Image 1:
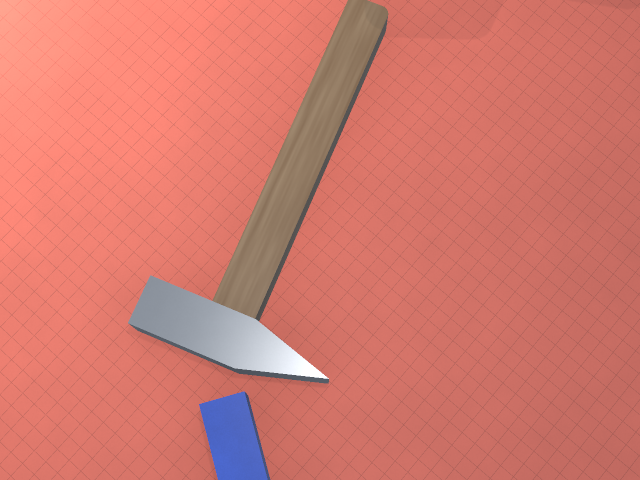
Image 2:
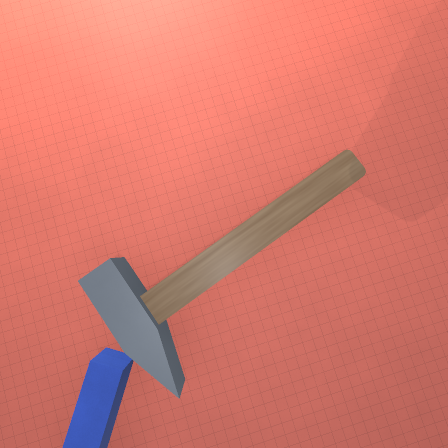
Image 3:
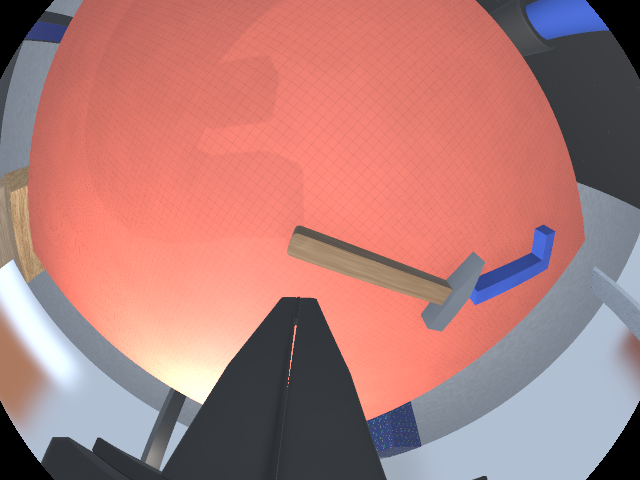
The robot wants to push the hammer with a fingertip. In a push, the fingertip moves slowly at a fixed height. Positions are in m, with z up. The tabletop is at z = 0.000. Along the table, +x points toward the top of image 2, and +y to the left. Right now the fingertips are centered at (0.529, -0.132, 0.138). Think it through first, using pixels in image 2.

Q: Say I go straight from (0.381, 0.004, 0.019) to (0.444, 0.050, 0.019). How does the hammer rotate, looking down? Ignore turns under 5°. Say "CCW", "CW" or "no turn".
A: Center of mass: (147, 306)
Path: (201, 387) to (145, 302)
Looking along the push, its line passes 0.002 m right of the center of mass.
That leaves almost no lever to turn it.
Answer: no turn
